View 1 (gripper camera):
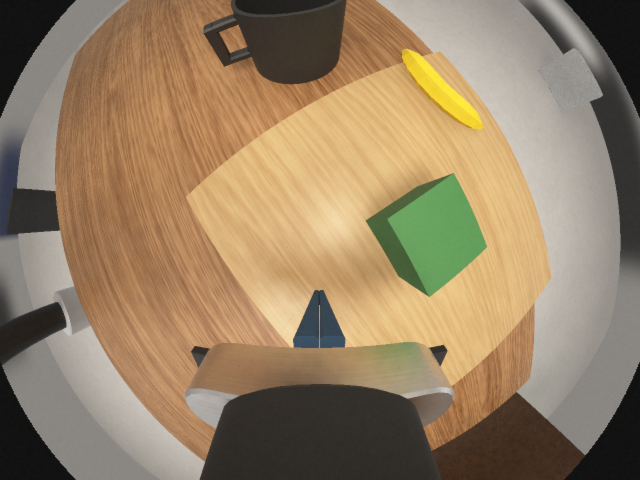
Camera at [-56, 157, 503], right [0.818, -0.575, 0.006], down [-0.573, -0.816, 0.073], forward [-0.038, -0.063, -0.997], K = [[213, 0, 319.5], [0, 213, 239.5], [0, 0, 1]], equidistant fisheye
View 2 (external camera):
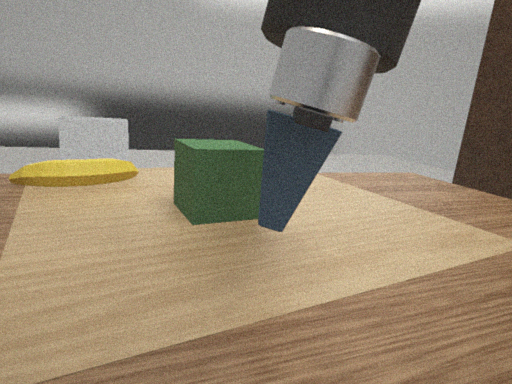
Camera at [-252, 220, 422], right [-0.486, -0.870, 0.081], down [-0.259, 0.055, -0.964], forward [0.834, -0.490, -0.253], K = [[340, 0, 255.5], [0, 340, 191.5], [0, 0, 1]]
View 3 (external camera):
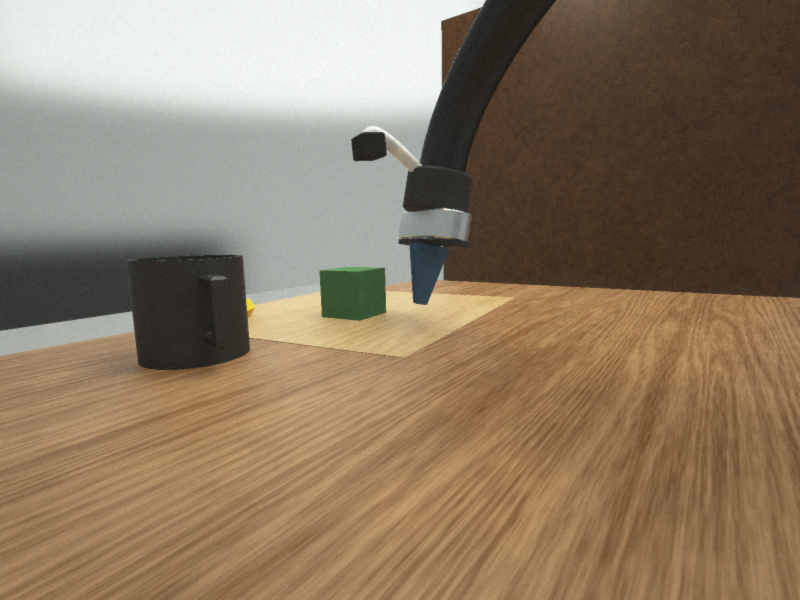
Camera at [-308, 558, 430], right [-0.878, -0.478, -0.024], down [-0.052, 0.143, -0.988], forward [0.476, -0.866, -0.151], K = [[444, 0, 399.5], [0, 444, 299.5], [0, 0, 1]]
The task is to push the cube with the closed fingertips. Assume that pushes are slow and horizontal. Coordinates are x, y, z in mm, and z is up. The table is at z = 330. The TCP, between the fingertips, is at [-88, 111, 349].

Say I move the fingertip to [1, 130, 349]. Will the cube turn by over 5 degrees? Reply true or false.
true

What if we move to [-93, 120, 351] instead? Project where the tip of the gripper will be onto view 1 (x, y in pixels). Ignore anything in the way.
[306, 293]

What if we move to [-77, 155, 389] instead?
[289, 249]
